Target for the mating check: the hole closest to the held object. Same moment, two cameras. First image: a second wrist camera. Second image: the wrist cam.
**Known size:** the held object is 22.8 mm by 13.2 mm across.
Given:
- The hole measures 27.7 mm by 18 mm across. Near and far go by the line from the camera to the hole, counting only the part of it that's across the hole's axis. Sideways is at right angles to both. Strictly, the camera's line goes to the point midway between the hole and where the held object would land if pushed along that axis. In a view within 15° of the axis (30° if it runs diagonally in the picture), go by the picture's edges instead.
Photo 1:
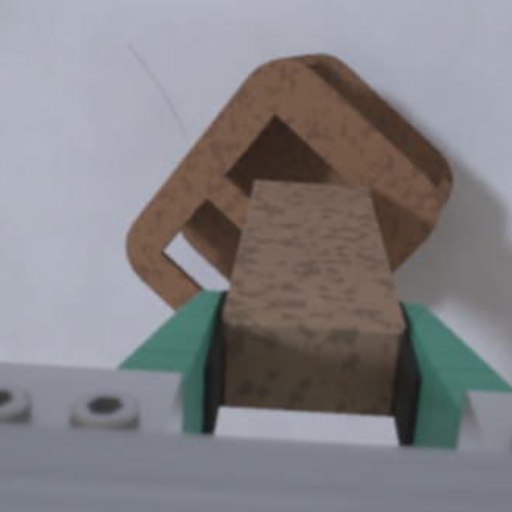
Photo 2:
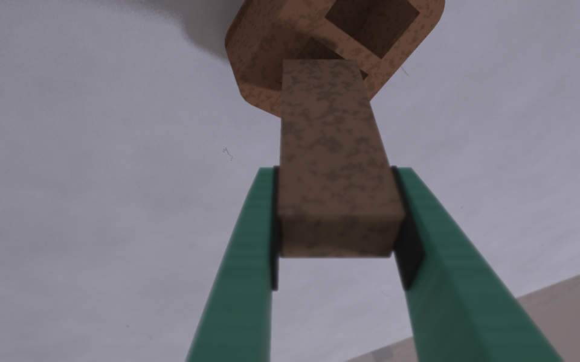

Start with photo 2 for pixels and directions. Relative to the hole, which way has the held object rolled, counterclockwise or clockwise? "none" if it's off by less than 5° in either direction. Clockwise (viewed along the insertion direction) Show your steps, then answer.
Across its tip, its midline runs from (285, 77) to (351, 77)
Matched to the hole, that would run from (292, 59) to (342, 95)
So it's rolled about 36° counterclockwise
Final answer: counterclockwise
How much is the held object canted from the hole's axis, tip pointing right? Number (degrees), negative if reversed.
12
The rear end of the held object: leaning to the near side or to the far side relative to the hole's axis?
near side
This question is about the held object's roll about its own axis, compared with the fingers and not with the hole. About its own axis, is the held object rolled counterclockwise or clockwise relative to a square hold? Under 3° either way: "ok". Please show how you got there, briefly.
Across its tip, its midline runs from (285, 77) to (351, 77)
Square in the fingers, that would run from (285, 77) to (351, 77)
So it's rolled about 0°
Final answer: ok
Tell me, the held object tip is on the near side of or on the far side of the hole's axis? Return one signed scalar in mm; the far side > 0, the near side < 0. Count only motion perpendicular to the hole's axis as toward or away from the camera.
-5.2
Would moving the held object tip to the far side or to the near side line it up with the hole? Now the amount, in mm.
far side, 5.2 mm
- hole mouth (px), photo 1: (296, 190)
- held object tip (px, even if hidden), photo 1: (309, 214)
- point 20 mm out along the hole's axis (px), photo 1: (267, 211)
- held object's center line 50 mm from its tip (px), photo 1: (310, 318)
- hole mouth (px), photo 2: (325, 78)
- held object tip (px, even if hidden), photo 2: (318, 77)
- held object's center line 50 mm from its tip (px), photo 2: (331, 185)
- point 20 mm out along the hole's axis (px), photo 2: (347, 111)
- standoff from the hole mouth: 4.6 mm
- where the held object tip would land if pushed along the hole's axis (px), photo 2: (313, 71)
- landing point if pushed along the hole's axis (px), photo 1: (315, 209)
